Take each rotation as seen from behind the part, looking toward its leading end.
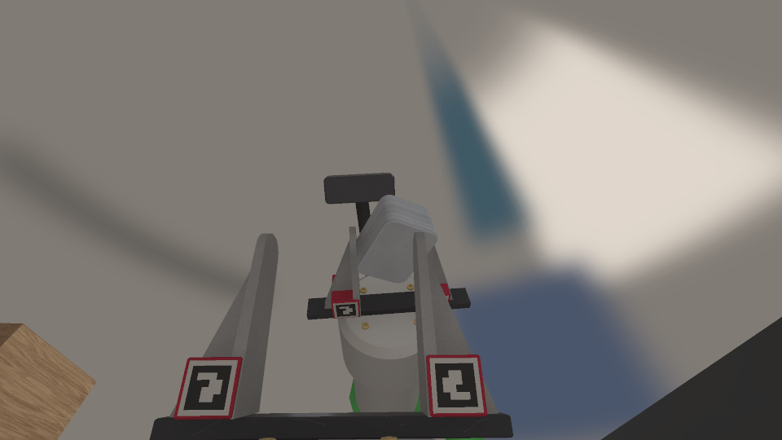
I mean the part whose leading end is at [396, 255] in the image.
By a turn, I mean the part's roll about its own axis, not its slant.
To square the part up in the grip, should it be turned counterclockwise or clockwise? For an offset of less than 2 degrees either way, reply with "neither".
Clockwise
